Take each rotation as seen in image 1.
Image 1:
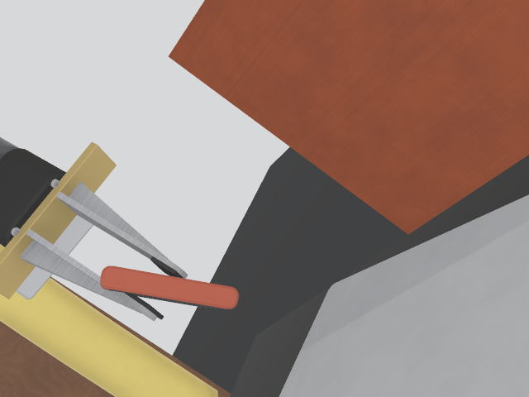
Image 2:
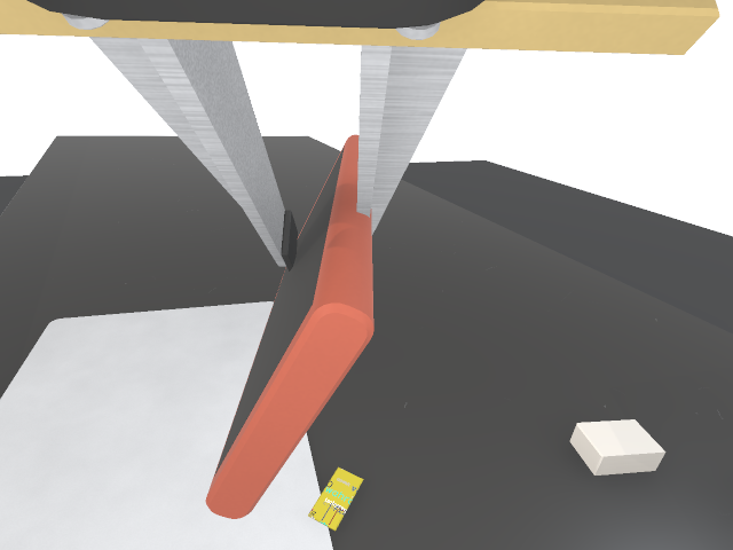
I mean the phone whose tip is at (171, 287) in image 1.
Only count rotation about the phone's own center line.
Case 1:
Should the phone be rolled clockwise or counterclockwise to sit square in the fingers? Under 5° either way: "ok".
Clockwise
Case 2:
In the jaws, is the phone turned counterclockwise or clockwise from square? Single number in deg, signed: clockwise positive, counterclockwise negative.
-26
